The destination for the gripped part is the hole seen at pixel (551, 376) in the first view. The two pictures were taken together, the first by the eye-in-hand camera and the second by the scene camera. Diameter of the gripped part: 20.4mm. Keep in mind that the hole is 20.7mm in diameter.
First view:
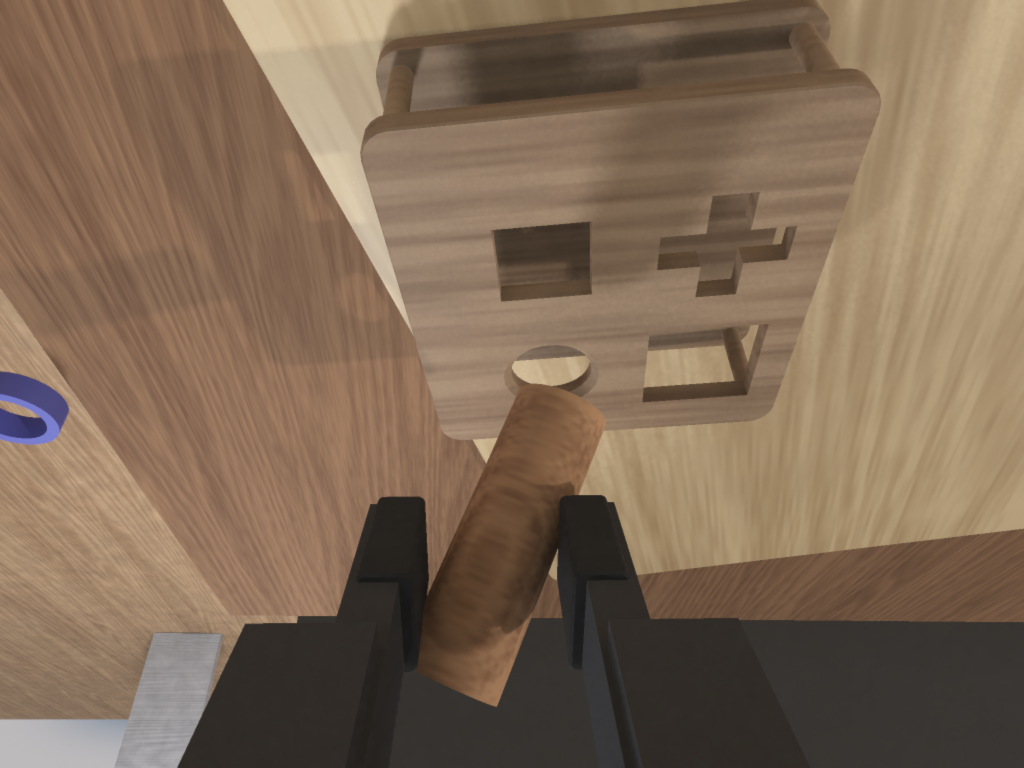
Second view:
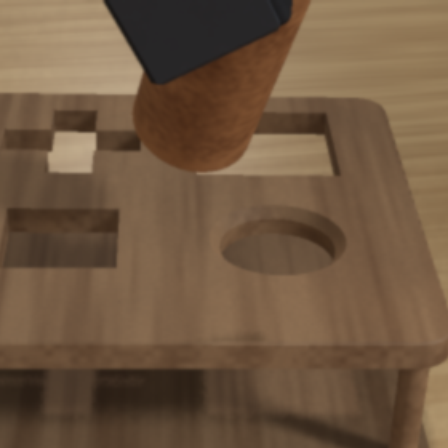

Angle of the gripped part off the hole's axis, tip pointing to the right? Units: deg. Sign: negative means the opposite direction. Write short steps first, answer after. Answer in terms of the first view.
Tip at (561, 408)
50 mm back along its center line: (468, 631)
If it were straight, that would be at (581, 639)
The difference has a component of 115.7 px to the left
At about 5.43 px/mm, that's 115.7 / 5.43 = 21.3 mm
Its back end leans asin(21.3 / 50) = 25° that way, so its tip points to the right
Answer: 25

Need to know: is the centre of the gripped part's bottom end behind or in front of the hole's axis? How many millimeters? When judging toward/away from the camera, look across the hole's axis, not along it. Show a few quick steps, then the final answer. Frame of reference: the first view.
The first view: tip at (561, 408), hole at (551, 376)
The second view: tip at (192, 122), hole at (277, 238)
Let g be the gap along the axis, d the offset away from the first view's camera, and s the offset to the right in the first view
s ≈ 1.8 mm
In the first view it looks 7.0 mm out along the axis: 0.78 g + 0.62 d = 7.0
In the second view it looks -15.6 mm across the axis (right is positive): 0.99 d - 0.11 s = -15.6
Solving: g = 21.3 mm, d = -15.6 mm
Answer: 15.6 mm in front

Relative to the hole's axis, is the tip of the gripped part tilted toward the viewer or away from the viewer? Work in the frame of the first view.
toward

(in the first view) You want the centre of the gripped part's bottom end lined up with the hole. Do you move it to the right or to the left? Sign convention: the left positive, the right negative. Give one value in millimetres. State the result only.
1.8
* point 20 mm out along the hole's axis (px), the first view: (556, 442)
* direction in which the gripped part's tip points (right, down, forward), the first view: [0.39, -0.85, 0.35]
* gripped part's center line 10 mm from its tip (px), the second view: (206, 83)
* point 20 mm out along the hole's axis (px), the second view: (284, 135)
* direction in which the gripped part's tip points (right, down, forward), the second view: [-0.26, 0.45, 0.85]
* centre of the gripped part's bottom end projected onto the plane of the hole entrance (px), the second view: (190, 233)
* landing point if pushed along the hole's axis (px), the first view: (555, 335)

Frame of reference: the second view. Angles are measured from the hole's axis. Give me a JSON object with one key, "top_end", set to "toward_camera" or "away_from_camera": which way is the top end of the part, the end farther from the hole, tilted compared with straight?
{"top_end": "toward_camera"}

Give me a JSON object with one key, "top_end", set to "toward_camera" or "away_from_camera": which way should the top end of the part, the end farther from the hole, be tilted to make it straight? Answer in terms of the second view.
{"top_end": "away_from_camera"}
